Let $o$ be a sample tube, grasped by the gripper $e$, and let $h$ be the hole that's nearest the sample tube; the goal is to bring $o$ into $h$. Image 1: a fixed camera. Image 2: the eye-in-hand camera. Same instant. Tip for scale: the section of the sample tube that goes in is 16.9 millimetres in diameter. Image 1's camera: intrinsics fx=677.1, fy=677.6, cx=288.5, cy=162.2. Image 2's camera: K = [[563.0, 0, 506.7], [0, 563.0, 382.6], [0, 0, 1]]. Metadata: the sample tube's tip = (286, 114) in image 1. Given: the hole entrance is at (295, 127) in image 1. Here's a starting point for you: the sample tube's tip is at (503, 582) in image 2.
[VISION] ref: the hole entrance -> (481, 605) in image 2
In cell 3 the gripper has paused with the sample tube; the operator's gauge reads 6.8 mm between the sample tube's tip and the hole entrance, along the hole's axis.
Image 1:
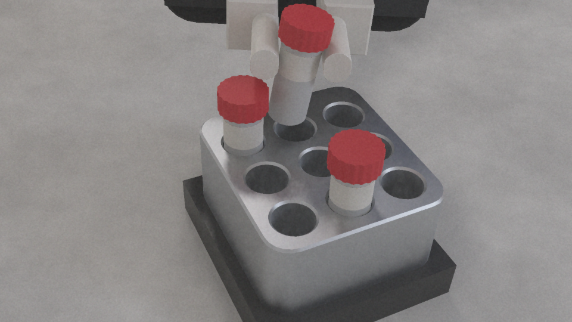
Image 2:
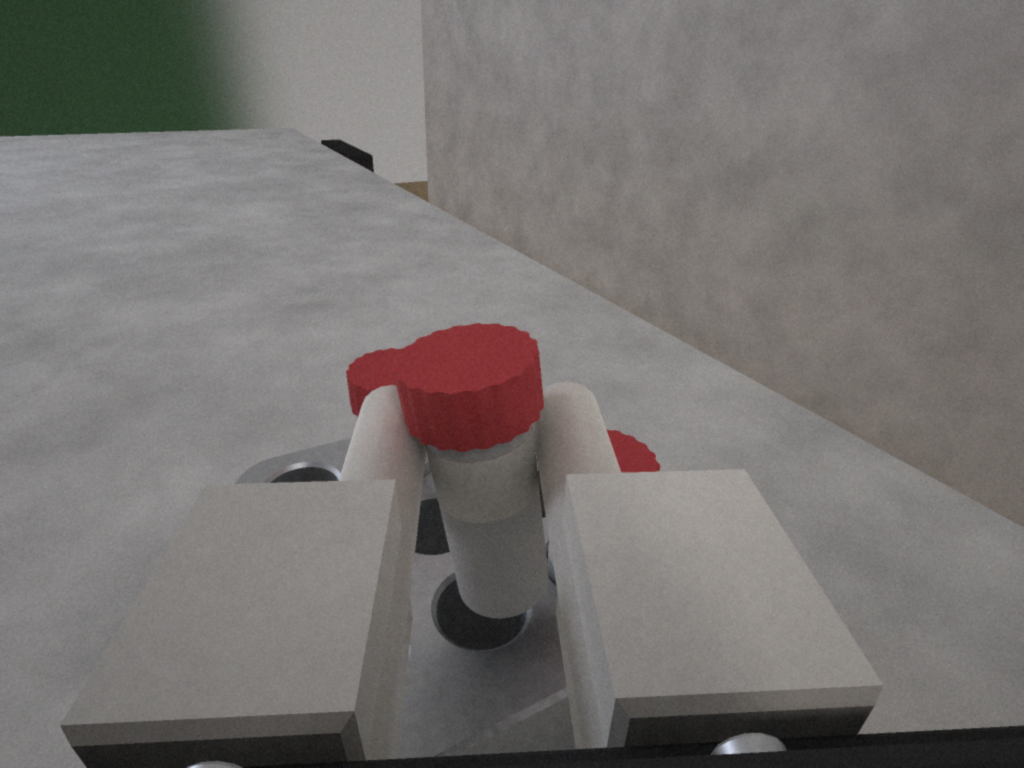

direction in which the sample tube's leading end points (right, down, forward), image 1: [-0.18, 0.73, 0.65]
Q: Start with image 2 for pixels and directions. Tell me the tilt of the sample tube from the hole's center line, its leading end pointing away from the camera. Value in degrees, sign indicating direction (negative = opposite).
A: 0
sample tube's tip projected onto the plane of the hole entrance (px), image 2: (502, 606)
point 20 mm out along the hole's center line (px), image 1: (297, 90)
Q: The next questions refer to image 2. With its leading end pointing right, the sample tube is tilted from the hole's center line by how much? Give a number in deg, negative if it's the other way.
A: +8
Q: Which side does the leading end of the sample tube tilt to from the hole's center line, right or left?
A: right
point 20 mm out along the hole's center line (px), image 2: (483, 530)
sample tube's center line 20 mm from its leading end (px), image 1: (294, 77)
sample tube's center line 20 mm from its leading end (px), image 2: (490, 502)
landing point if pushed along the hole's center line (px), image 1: (286, 126)
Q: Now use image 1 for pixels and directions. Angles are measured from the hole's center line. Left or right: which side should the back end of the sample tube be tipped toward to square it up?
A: Left
